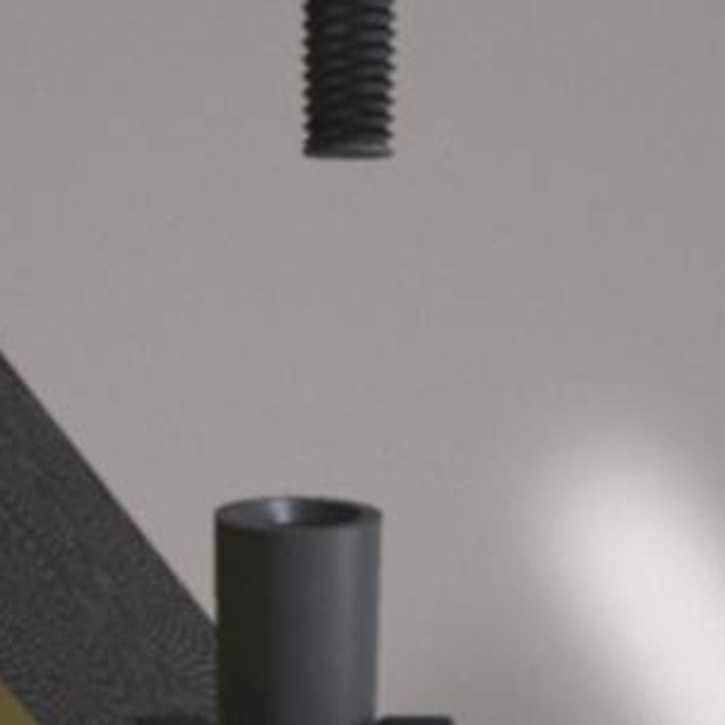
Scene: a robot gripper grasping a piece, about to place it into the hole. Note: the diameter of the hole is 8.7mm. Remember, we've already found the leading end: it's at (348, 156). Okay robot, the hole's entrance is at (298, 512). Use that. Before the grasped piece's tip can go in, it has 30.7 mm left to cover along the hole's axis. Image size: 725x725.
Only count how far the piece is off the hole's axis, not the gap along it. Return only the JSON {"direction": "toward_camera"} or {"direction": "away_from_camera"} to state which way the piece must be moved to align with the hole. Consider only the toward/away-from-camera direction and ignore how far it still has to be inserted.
{"direction": "away_from_camera"}
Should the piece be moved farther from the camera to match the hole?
Yes
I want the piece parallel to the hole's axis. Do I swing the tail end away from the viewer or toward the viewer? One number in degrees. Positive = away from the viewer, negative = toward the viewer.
-4.6
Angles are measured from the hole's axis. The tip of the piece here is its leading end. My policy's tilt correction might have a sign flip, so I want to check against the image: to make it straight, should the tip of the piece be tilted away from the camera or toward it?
The tip should be tilted away from the camera.
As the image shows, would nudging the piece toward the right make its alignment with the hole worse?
Yes
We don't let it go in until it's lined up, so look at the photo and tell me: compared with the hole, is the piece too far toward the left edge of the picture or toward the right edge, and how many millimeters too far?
Toward the right edge, 3.9 mm
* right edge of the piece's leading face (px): (394, 156)
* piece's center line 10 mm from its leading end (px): (348, 24)
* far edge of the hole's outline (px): (298, 503)
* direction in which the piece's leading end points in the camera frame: [0.00, 0.96, 0.27]
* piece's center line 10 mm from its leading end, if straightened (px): (350, 23)
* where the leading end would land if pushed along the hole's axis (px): (341, 519)
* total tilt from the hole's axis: 4.6 degrees
